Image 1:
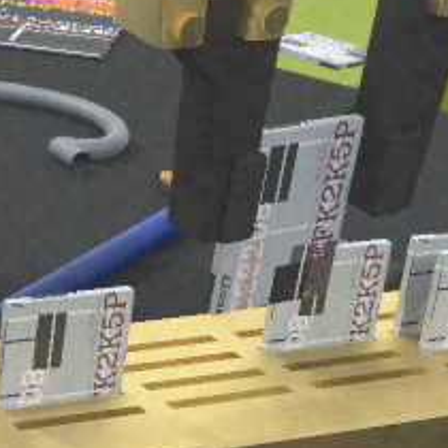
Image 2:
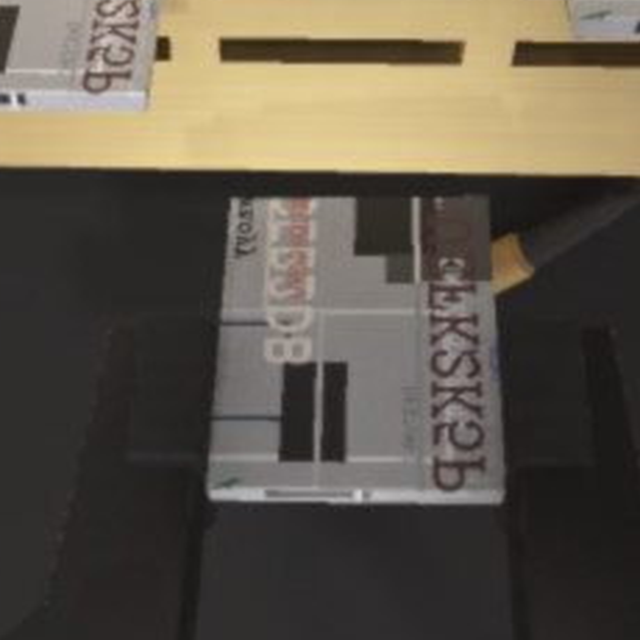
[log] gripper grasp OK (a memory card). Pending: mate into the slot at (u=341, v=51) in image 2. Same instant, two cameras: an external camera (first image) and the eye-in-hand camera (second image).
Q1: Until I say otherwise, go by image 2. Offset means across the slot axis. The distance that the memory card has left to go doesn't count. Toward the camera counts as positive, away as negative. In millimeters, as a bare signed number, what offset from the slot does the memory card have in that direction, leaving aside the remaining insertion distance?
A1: -3.7

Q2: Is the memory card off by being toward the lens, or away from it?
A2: Away from the lens, 3.7 mm.

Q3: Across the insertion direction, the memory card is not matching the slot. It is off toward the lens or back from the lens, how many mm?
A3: Back from the lens, 3.7 mm.

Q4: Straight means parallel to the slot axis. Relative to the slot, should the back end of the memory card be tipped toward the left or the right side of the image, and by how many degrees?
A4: Toward the right side, 2.1 degrees

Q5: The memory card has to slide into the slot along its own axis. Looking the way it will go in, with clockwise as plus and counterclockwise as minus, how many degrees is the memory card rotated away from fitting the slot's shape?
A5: -3.7°

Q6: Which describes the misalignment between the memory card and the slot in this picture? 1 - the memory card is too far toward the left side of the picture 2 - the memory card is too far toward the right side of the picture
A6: 2

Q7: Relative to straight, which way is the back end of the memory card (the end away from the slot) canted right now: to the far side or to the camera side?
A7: Far side

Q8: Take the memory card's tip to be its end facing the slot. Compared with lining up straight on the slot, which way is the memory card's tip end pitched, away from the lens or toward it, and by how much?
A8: Toward the lens, 4.9°
